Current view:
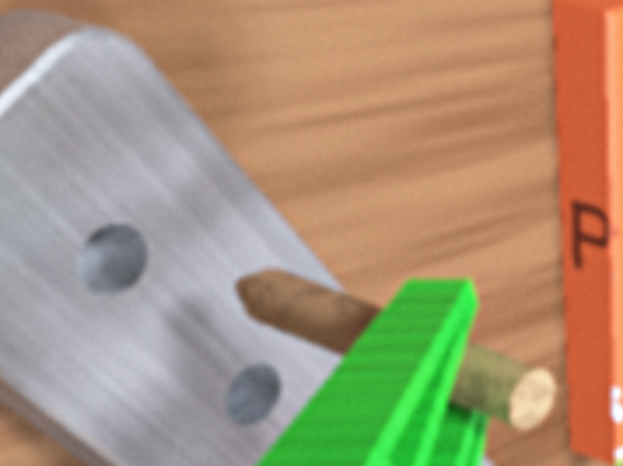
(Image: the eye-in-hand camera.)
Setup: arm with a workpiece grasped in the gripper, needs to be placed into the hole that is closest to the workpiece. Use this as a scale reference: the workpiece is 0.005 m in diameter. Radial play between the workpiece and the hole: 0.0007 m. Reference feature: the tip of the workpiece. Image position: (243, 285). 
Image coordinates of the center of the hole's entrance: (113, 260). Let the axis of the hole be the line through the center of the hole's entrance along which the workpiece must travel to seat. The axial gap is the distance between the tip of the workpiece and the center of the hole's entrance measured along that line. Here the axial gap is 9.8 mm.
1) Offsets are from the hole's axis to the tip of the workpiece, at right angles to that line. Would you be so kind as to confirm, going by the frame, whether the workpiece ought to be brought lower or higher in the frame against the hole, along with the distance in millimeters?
Lower, 1.7 mm

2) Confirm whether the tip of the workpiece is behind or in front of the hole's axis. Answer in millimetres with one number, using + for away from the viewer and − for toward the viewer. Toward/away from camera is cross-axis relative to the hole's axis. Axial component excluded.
4.1

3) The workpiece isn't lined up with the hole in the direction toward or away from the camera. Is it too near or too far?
Too far

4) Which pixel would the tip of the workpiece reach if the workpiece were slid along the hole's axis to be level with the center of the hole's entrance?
(160, 256)

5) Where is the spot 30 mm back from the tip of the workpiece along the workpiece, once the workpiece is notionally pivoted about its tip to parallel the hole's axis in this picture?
(522, 382)

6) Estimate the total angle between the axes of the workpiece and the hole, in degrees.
2 degrees
